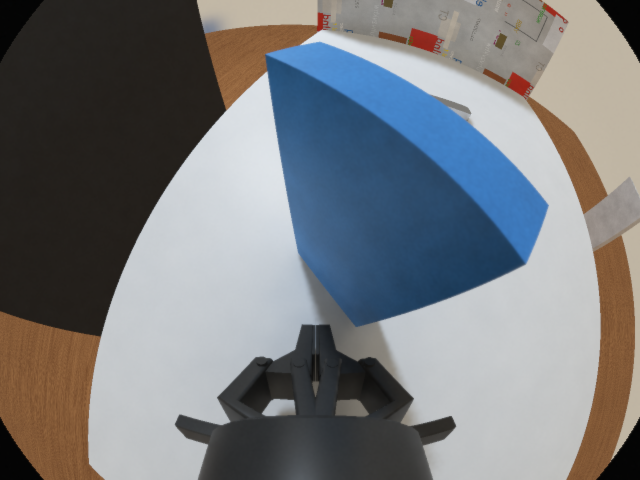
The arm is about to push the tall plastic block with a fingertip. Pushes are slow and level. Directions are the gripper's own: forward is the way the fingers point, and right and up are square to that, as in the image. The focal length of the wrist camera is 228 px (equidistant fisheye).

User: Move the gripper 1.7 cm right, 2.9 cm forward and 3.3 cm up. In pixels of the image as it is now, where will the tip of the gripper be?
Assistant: (345, 261)

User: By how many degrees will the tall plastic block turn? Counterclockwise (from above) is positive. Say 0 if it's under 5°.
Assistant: 51
